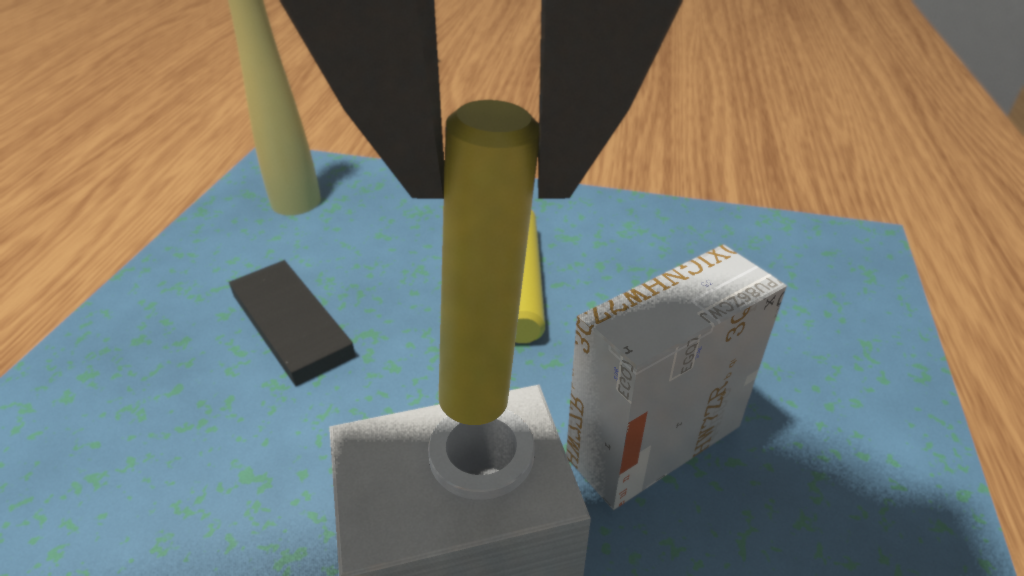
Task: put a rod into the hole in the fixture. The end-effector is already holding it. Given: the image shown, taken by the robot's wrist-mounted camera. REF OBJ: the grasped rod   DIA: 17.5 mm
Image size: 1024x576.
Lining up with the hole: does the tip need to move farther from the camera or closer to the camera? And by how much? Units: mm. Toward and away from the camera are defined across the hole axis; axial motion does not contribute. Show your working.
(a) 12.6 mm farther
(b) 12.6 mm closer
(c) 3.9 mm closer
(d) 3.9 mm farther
Tip at (473,403), hole at (481,444)
Gap along the axis ≈ 22.5 mm
Pushed straight in, it lands at (476,456)
Its miss has a component of 11.7 px closer to the camera
Scale that way ≈ 2.99 px/mm
Offset = 11.7 / 2.99 = 3.9 mm
Answer: d
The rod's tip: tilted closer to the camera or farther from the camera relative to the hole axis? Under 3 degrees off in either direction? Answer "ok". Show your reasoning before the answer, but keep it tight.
If it were straight, the rod would be seen about 40° from end-on
It's seen about 41° from end-on
Its upper end leans 41 - 40 = 1° farther from the camera, so its tip points closer to the camera
Answer: ok
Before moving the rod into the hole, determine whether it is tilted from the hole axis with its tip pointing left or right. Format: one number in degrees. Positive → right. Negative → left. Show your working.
Tip at (473,403)
50 mm back along its center line: (484,241)
If it were straight, that would be at (462,243)
The difference has a component of 22.2 px right
At about 4.86 px/mm, that's 22.2 / 4.86 = 4.6 mm
Its upper end leans asin(4.6 / 50) = 5° that way, so its tip points left
Answer: -5
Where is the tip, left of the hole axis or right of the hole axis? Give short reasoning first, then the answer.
Tip at (473,403), hole at (481,444)
Gap along the axis ≈ 22.5 mm
Pushed straight in, it lands at (476,456)
Its miss has a component of 5.6 px left
Scale that way ≈ 3.62 px/mm
Offset = 5.6 / 3.62 = 1.5 mm
Answer: Left
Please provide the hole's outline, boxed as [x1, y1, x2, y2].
[445, 416, 516, 474]
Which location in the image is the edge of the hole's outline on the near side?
(483,474)
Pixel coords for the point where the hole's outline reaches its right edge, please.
(516,442)
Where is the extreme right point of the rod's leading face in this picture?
(499,402)
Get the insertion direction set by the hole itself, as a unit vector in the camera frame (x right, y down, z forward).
[0.00, 0.76, 0.65]
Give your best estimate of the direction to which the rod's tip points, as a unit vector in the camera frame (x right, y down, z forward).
[-0.09, 0.78, 0.63]
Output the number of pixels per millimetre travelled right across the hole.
3.6
